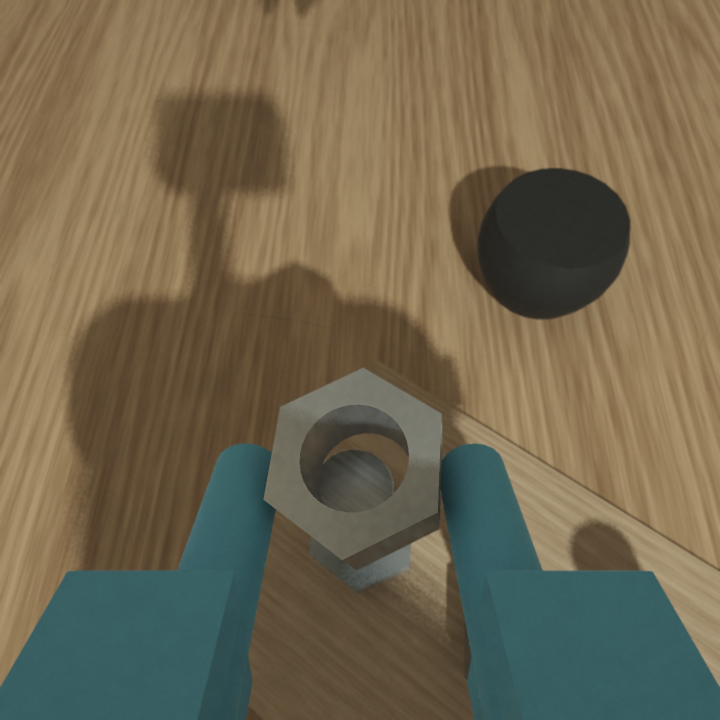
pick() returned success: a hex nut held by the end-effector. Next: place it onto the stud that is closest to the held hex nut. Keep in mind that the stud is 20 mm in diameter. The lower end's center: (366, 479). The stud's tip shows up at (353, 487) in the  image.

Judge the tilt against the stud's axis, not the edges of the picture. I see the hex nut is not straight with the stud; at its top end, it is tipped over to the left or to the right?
It is tipped to the left.
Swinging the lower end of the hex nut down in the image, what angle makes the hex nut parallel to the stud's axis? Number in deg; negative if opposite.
0
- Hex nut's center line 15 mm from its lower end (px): (355, 459)
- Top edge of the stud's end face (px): (353, 449)
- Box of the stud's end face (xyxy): [314, 449, 392, 528]
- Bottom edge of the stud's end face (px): (352, 528)
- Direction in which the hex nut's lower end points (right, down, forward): [0.15, 0.45, 0.88]
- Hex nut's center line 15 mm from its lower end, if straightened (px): (363, 459)
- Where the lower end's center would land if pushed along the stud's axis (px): (367, 488)
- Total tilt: 6°
